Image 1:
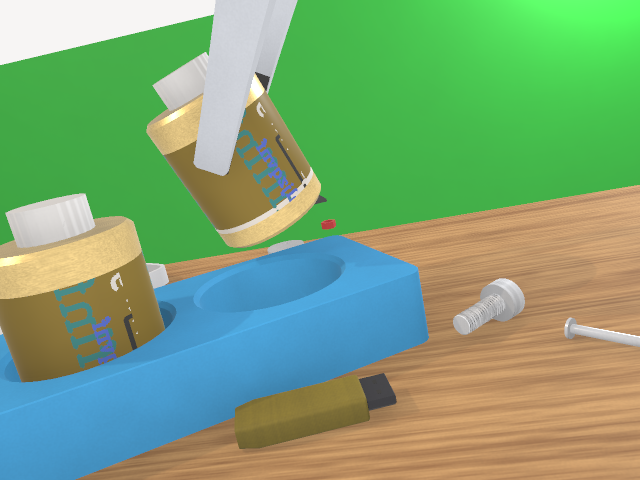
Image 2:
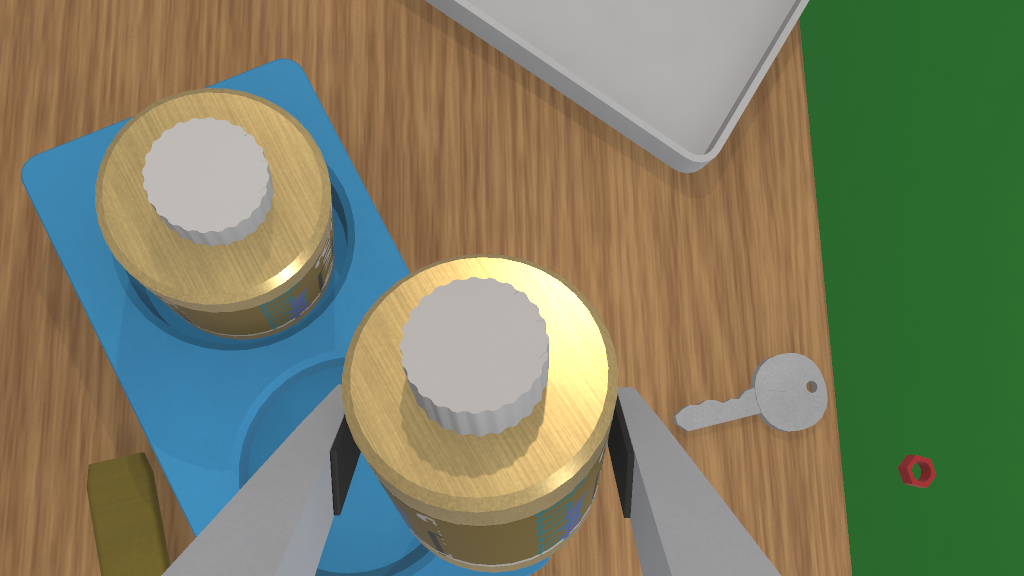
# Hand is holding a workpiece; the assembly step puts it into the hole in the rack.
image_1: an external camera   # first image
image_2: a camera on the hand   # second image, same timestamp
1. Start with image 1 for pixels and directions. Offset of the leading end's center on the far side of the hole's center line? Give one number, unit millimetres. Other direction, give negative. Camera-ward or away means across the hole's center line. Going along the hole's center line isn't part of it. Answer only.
33.6

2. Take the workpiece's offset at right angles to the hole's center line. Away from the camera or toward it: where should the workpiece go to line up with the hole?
Toward it

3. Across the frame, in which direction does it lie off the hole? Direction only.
right

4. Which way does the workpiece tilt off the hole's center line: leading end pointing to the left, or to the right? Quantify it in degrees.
20 degrees right

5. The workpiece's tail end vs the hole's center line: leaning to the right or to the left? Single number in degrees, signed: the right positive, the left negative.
-20

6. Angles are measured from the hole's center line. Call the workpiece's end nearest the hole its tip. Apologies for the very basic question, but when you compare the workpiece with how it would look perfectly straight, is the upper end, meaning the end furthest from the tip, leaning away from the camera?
No

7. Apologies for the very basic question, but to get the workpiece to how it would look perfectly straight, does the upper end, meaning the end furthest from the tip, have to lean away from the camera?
Yes
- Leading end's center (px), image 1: (274, 215)
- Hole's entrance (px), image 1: (269, 279)
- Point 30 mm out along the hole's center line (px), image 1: (253, 209)
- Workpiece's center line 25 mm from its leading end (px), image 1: (245, 171)
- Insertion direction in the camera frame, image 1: [0.20, 0.95, 0.25]
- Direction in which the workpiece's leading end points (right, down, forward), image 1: [0.49, 0.78, 0.39]
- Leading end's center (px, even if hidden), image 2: (495, 466)
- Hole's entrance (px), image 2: (355, 467)
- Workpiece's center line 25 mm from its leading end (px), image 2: (490, 435)
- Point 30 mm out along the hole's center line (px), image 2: (356, 469)
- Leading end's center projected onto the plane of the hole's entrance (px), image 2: (483, 465)
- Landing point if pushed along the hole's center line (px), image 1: (283, 253)
